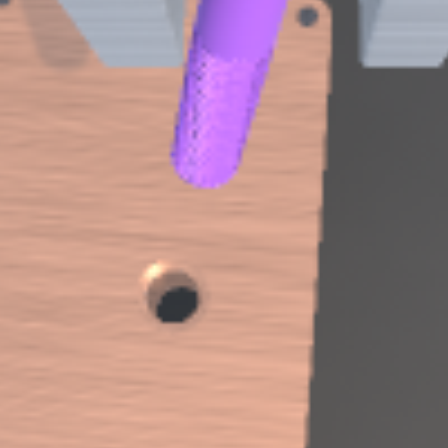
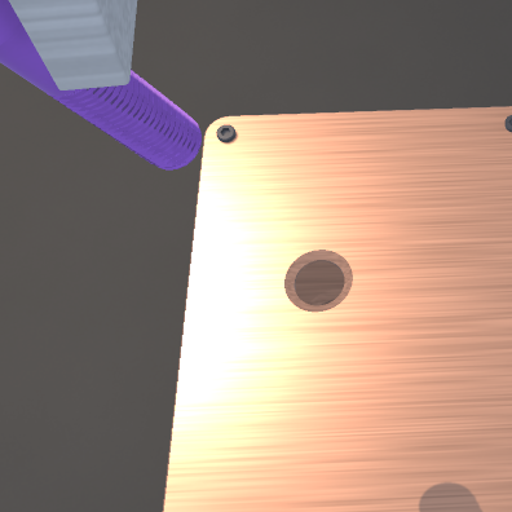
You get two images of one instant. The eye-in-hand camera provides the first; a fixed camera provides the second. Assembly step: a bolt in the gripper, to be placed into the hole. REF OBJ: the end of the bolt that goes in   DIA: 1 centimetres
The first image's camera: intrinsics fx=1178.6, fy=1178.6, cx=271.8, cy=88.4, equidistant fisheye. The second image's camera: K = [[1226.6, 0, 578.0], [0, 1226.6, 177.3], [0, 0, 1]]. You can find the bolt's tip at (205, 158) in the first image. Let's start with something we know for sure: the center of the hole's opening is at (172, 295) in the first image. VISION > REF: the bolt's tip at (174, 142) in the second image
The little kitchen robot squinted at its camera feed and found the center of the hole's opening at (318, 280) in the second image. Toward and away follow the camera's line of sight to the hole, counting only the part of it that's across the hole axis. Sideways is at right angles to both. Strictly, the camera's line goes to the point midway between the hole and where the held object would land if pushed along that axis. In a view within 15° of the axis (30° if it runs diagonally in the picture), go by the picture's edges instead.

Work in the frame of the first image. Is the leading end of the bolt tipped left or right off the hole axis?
left
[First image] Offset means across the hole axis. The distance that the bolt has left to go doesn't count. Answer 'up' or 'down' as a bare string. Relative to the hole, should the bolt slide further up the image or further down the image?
down
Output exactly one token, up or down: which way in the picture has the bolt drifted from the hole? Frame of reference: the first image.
up
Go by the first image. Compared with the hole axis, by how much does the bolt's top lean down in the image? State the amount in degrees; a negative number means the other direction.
-11
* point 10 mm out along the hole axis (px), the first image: (168, 288)
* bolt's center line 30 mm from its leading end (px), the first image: (231, 49)
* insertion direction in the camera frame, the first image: [0.00, 0.31, 0.95]
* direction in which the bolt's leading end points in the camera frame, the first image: [-0.15, 0.49, 0.86]
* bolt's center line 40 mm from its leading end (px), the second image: (46, 49)
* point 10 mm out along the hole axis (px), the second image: (310, 261)
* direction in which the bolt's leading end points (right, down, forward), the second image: [0.11, 0.28, 0.95]
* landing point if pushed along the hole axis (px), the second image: (270, 320)
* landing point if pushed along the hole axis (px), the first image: (224, 255)
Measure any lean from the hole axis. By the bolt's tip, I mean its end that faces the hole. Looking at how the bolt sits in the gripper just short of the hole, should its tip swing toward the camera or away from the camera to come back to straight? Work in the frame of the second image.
Its tip should swing 7° toward the camera.
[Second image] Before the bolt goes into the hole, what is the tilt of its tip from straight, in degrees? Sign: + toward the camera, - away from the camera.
-7°
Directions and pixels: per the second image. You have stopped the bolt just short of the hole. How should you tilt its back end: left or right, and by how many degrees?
Right, 12°
